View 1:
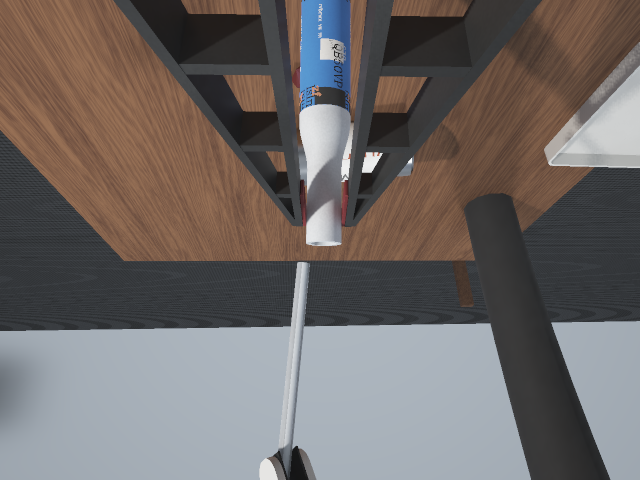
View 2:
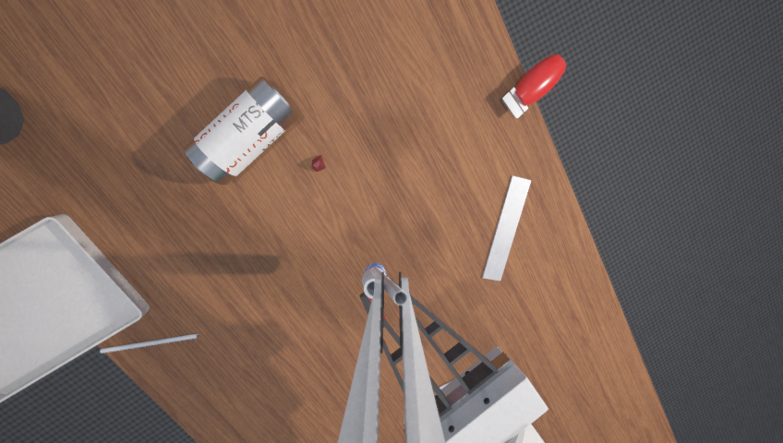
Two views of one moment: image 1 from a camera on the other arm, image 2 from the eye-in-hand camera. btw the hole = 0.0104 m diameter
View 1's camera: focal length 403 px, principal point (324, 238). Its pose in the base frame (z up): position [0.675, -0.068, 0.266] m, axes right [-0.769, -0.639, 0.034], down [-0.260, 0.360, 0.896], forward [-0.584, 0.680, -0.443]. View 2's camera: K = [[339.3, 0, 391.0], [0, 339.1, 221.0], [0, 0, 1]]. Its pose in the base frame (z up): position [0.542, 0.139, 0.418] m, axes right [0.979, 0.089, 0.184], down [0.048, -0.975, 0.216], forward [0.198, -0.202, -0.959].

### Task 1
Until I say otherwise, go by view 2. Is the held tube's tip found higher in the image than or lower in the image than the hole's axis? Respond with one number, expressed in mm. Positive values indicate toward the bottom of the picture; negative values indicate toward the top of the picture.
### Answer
-13.6
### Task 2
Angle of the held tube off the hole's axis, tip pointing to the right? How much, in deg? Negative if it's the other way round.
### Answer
-6
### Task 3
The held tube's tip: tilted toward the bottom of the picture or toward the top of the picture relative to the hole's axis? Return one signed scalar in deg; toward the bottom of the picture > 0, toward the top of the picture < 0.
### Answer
-1
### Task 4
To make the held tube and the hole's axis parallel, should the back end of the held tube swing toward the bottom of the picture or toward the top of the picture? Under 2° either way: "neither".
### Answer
neither
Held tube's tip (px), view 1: (303, 263)
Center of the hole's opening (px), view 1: (323, 243)
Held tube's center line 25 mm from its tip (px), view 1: (297, 323)
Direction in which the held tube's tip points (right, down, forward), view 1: [0.09, -0.97, 0.22]
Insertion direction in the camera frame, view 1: [0.01, -0.99, 0.15]
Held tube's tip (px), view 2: (374, 270)
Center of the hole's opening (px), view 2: (373, 288)
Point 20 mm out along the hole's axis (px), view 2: (373, 293)
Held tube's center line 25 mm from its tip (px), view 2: (378, 274)
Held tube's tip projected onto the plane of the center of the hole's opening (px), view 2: (374, 269)
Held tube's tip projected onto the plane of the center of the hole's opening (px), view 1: (303, 246)
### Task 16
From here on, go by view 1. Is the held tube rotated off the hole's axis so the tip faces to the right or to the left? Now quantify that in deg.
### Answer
5° right
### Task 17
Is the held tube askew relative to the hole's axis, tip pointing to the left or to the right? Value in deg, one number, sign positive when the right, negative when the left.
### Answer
5
